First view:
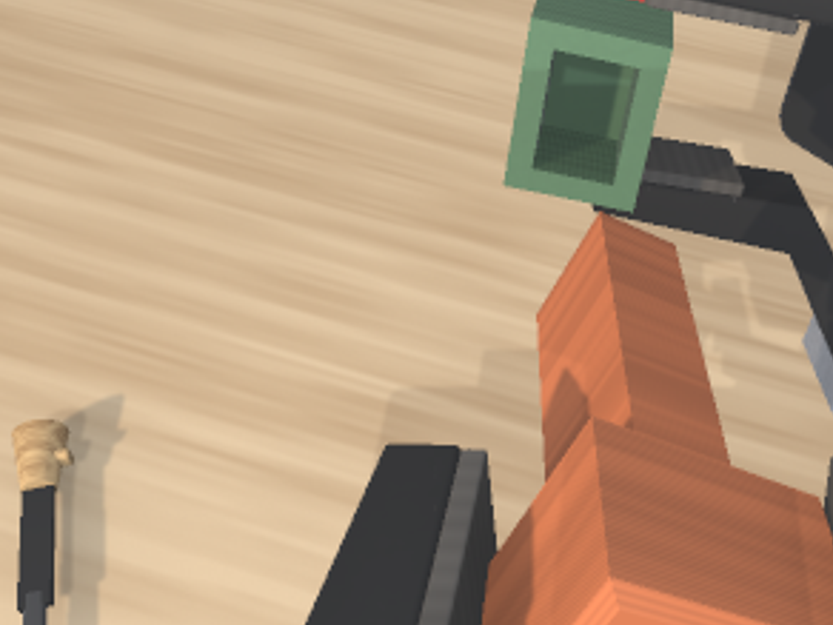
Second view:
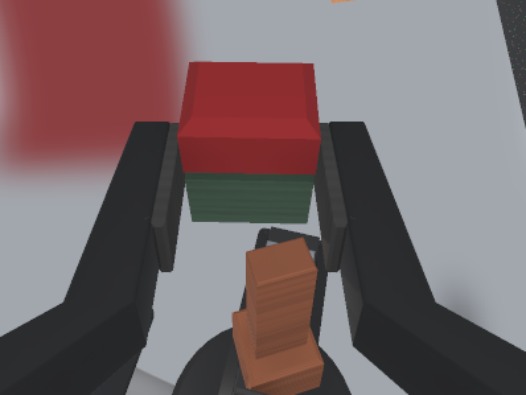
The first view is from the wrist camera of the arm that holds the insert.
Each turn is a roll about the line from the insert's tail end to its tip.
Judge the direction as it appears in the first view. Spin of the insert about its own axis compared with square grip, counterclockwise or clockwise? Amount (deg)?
30 degrees clockwise
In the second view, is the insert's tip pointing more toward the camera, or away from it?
Toward
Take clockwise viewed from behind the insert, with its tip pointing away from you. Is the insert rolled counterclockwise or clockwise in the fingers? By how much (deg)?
30 degrees clockwise
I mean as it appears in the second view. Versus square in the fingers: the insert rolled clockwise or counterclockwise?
Counterclockwise
